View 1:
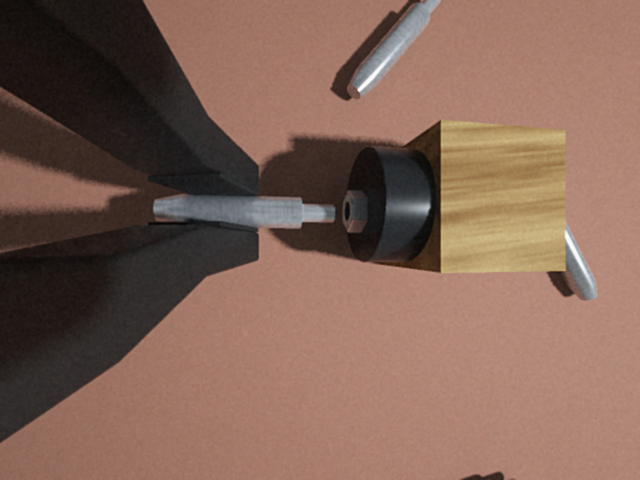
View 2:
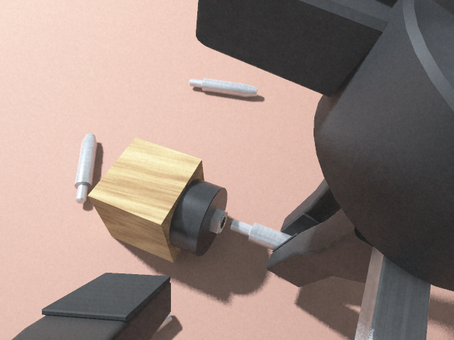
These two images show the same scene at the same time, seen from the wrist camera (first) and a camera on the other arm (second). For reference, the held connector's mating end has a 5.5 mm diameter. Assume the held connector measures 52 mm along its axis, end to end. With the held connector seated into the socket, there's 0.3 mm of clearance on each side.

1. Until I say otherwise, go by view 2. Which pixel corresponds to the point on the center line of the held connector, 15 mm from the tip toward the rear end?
[259, 234]

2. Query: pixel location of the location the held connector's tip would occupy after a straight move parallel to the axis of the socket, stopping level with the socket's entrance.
[223, 221]

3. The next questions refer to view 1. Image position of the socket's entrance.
[347, 211]

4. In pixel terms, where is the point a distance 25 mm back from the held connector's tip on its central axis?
[253, 211]

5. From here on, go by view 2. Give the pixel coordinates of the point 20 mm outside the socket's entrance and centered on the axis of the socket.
[261, 237]

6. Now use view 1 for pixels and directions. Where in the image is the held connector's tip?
[335, 213]

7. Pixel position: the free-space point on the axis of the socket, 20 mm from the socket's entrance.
[283, 209]

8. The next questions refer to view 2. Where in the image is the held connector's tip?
[231, 223]

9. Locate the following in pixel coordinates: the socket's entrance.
[223, 222]

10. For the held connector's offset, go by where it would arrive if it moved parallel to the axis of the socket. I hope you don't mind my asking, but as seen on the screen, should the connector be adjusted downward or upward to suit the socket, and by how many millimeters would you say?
Downward, 1 mm

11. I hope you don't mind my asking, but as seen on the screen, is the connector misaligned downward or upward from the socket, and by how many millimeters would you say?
Upward, 1 mm

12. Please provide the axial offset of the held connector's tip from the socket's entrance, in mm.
4

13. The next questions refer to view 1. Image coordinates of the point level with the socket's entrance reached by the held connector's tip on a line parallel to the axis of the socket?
[347, 213]

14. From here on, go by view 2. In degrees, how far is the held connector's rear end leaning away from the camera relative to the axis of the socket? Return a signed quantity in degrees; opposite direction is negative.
0

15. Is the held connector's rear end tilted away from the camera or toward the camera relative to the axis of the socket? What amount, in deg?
0 degrees

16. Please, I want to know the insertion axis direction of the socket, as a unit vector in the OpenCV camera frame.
[-0.92, -0.30, 0.26]

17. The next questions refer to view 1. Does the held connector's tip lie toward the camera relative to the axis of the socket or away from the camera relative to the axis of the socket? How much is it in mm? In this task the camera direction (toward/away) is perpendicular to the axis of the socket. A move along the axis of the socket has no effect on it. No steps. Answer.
0 mm
